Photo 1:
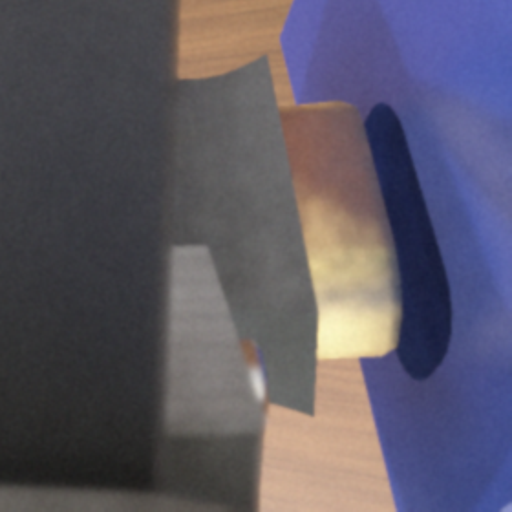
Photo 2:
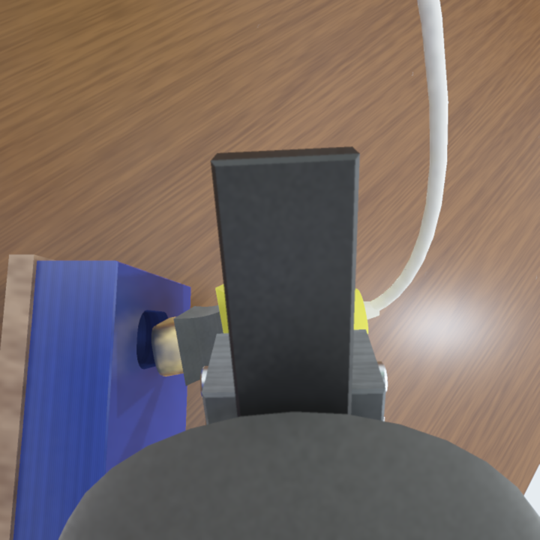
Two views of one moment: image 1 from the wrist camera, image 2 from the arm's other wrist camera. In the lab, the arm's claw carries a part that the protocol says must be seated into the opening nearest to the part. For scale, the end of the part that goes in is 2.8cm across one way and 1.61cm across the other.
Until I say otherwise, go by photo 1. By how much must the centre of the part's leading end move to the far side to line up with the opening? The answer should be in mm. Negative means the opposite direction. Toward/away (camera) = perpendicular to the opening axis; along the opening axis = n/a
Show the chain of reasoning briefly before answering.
Photo 1: tip at (372, 222), opening at (397, 237)
Photo 2: tip at (164, 345), opening at (154, 338)
Let g be the gap along the axis, d the offset away from photo 1's camera, and s the offset downward in photo 1
s ≈ -1.7 mm
In photo 1 it looks 2.3 mm out along the axis: 0.93 g + 0.36 d = 2.3
In photo 2 it looks 2.3 mm across the axis (down is positive): -0.91 d - 0.42 s = 2.3
Solving: g = 3.1 mm, d = -1.7 mm
Final answer: 1.7
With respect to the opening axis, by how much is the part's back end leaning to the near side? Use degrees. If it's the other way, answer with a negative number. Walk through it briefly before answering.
If it were straight, the part would be seen about 70° from end-on
It's seen about 81° from end-on
Its back end leans 81 - 70 = 11° to the far side, so its tip points to the near side
Final answer: -11
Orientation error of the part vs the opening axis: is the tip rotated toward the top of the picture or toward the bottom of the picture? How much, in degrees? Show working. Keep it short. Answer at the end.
Tip at (372, 222)
10 mm back along its center line: (276, 230)
If it were straight, that would be at (279, 226)
The difference has a component of 3.5 px toward the bottom of the picture
At about 9.39 px/mm, that's 3.5 / 9.39 = 0.4 mm
Its back end leans asin(0.4 / 10) = 2° that way, so its tip points toward the top of the picture
Final answer: up, 2°
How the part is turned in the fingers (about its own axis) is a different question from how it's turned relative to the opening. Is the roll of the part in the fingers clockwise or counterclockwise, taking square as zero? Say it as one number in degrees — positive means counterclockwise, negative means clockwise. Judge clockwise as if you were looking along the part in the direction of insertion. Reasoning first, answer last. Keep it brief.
Across its tip, its midline runs from (349, 128) to (399, 330)
Square in the fingers, that would run from (349, 163) to (401, 293)
So it's rolled about 23° clockwise
Final answer: -23
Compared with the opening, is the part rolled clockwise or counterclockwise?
counterclockwise
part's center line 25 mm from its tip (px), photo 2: (240, 332)
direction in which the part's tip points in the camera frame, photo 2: [-0.98, 0.17, 0.01]
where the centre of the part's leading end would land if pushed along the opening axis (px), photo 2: (155, 345)
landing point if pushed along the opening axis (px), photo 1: (402, 221)
